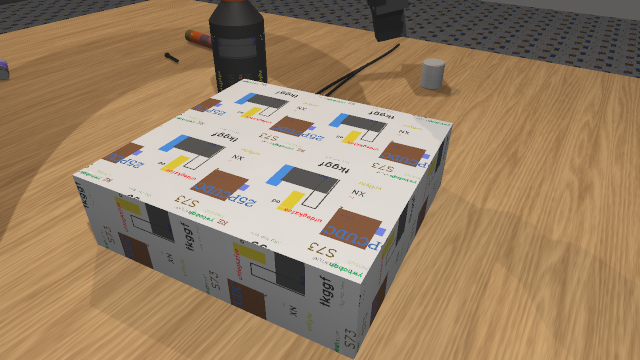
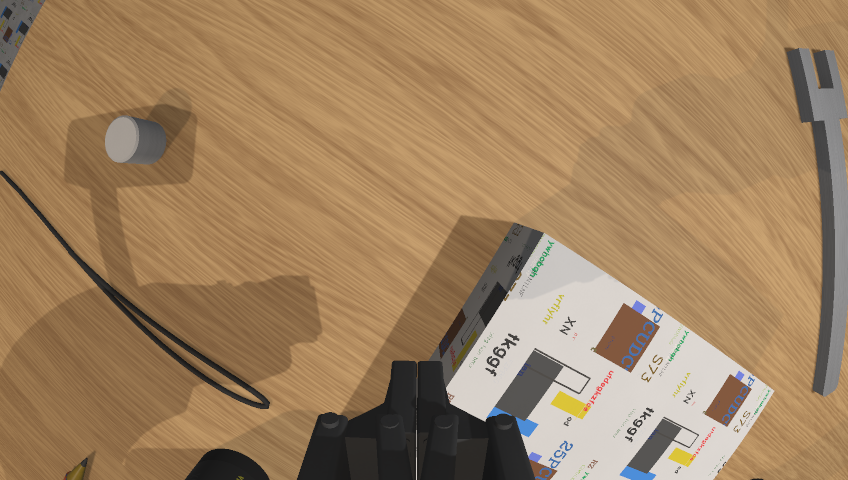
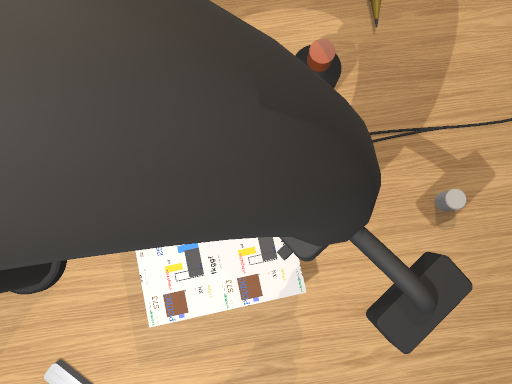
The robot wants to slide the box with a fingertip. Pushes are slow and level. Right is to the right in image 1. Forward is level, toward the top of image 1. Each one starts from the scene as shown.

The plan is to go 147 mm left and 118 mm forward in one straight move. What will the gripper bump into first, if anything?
The bottle

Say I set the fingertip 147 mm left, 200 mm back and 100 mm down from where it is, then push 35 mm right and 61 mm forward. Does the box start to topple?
No.

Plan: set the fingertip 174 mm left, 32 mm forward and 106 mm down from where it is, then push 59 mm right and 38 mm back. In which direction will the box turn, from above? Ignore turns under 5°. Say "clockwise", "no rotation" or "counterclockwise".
clockwise
